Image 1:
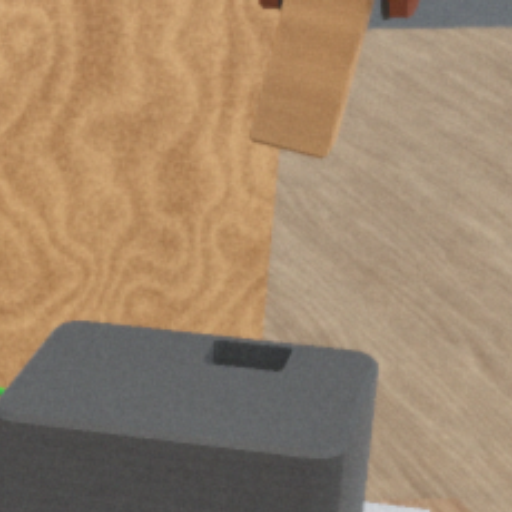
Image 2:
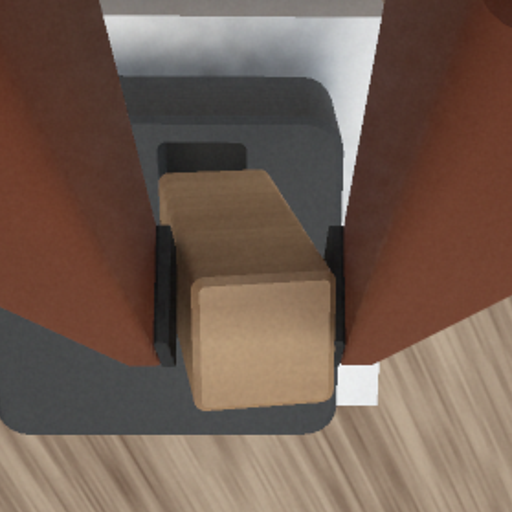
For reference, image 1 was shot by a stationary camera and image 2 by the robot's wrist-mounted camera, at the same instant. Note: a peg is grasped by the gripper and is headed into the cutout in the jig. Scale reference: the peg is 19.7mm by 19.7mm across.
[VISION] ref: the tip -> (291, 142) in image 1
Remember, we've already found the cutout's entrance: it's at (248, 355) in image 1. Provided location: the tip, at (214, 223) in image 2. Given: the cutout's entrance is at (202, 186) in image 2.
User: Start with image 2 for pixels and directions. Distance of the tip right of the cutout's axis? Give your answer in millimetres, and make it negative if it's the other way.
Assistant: 3.5
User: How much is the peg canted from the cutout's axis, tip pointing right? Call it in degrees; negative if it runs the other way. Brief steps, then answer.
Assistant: Tip at (214, 223)
50 mm back along its center line: (258, 328)
If it were straight, that would be at (200, 334)
The difference has a component of 56.9 px right
At about 7.16 px/mm, that's 56.9 / 7.16 = 7.9 mm
Its rear end leans asin(7.9 / 50) = 9° that way, so its tip points left
=> -9
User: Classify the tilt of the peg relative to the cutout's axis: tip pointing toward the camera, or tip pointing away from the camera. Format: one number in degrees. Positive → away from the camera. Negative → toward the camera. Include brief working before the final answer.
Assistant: Tip at (214, 223)
50 mm back along its center line: (258, 328)
If it were straight, that would be at (200, 334)
The difference has a component of 13.2 px toward the camera
At about 6.56 px/mm, that's 13.2 / 6.56 = 2.0 mm
Its rear end leans asin(2.0 / 50) = 2° that way, so its tip points away from the camera
=> 2
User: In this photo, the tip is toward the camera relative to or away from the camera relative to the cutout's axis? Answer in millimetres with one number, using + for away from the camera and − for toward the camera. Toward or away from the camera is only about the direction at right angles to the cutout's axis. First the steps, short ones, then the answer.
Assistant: Image 2: tip at (214, 223), cutout at (202, 186)
Image 1: tip at (291, 142), cutout at (248, 355)
Let g be the gap along the axis, d the offset away from image 2's camera, and s the offset to the right in image 2
s ≈ 3.5 mm
In image 2 it looks 6.1 mm out along the axis: 0.28 g + 0.96 d - 0.02 s = 6.1
In image 1 it looks 53.0 mm out along the axis: 0.95 g - 0.29 d - 0.09 s = 53.0
Solving: g = 53.3 mm, d = -9.1 mm
=> -9.1
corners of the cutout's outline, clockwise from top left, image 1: (215, 339), (293, 348), (281, 372), (201, 362)
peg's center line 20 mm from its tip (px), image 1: (312, 64)
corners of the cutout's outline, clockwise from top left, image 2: (156, 142), (247, 142), (247, 228), (159, 228)
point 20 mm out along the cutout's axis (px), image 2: (198, 213)
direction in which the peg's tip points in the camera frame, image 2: [-0.19, -0.38, 0.91]
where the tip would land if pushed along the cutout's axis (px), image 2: (224, 149)
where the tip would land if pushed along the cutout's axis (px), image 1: (273, 347)
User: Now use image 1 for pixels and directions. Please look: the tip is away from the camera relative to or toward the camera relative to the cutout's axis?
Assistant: away
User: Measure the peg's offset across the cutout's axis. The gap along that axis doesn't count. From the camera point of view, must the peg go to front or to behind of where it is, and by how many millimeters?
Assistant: To front, 7.8 mm
